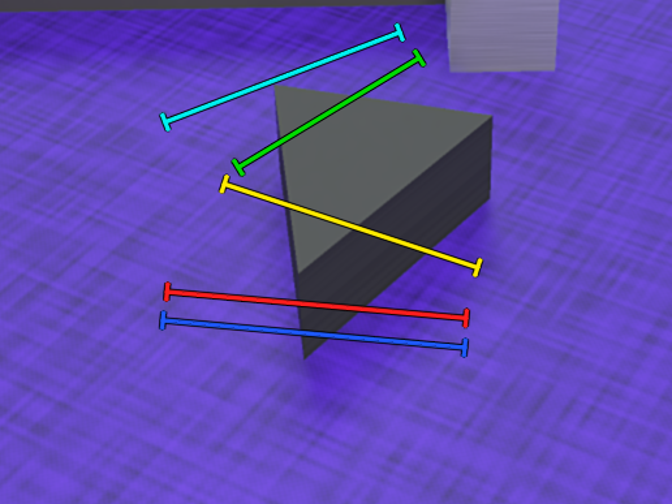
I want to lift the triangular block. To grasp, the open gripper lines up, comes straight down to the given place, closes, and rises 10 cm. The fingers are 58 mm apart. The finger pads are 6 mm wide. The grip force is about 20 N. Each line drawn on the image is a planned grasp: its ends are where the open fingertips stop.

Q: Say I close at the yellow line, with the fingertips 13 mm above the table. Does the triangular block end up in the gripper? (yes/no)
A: yes
